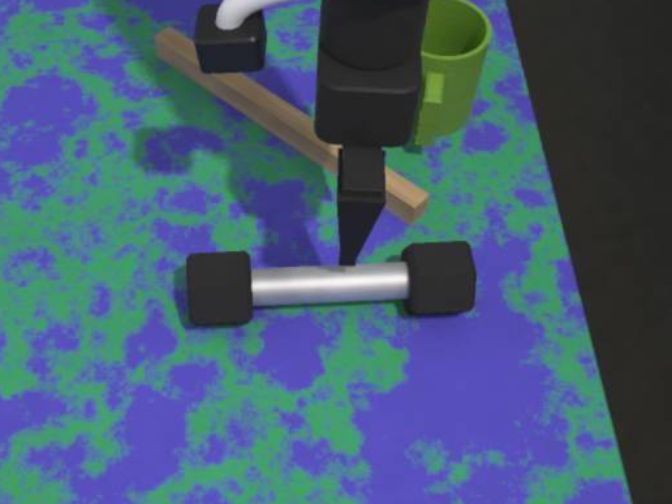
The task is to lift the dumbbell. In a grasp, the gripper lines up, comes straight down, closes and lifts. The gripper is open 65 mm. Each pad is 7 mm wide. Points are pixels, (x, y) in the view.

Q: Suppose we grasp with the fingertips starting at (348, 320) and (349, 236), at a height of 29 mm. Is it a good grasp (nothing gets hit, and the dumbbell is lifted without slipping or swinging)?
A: No
